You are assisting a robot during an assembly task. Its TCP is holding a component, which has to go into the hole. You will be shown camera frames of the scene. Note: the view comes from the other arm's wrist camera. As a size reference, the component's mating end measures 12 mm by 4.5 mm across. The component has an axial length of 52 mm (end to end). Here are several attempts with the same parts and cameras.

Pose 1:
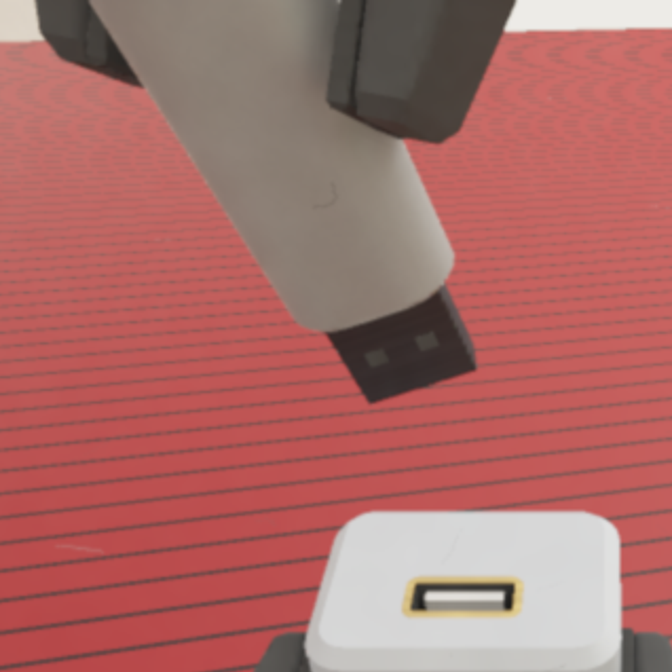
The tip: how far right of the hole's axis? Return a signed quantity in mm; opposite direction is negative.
-1.4

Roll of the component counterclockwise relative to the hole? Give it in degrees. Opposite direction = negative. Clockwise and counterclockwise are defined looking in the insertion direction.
9

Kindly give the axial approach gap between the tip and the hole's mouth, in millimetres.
31.5 mm

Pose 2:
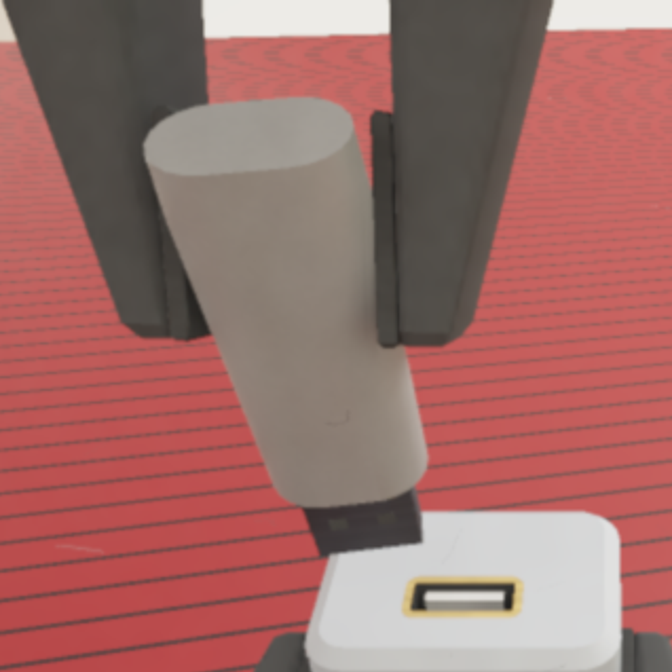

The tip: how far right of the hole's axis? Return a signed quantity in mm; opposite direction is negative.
-9.5

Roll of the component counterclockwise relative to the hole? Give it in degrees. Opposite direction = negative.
8

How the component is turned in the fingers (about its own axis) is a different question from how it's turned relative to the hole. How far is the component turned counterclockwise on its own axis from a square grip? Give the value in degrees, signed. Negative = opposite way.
12

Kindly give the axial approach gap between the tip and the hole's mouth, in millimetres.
10.0 mm
